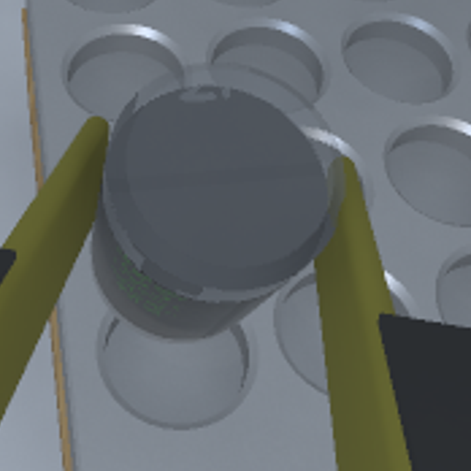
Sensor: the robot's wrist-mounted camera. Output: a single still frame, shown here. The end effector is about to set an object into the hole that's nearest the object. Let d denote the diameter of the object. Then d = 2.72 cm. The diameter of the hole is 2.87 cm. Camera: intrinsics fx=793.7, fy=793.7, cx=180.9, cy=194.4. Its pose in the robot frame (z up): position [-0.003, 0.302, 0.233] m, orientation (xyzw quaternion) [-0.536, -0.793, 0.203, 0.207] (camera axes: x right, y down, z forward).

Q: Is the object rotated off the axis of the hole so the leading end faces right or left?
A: left

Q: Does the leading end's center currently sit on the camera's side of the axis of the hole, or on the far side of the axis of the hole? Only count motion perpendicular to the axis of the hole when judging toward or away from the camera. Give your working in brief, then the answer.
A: Leading end at (176, 259), hole at (178, 348)
Gap along the axis ≈ 36.7 mm
Pushed straight in, it lands at (156, 348)
Its miss has a component of 5.9 px towards the camera
Scale that way ≈ 4.81 px/mm
Offset = 5.9 / 4.81 = 1.2 mm
Final answer: camera's side

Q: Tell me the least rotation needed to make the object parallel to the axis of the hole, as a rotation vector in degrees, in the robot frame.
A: [7, -12, 0]

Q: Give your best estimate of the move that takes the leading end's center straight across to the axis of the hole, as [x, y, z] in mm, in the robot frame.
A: [-1.7, 3.9, 0.0]

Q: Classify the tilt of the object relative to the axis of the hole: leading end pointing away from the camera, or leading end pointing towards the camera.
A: away

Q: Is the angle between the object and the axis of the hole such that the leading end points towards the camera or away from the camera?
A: away

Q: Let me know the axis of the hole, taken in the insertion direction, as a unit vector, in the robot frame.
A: [0.00, 0.00, -1.00]

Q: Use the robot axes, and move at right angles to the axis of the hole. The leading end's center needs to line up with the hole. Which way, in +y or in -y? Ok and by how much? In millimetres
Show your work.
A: Move right ≈ 4.1 mm, along [-0.13, 0.99, 0.00]
Move away from the camera ≈ 1.2 mm, along [-0.99, -0.13, 0.00]
y: 4.1 × 0.99 + 1.2 × -0.13 = 3.9 mm
Final answer: +y, 3.9 mm

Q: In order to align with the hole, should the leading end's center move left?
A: no

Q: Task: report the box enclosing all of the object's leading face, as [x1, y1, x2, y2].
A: [102, 189, 248, 332]

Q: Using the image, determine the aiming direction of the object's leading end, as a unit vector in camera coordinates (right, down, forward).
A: [-0.15, 0.33, 0.93]

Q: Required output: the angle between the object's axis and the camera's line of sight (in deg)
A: 17°

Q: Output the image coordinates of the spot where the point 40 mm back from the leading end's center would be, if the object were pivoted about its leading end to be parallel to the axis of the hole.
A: (213, 92)

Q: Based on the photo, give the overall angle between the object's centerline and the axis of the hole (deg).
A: 14°
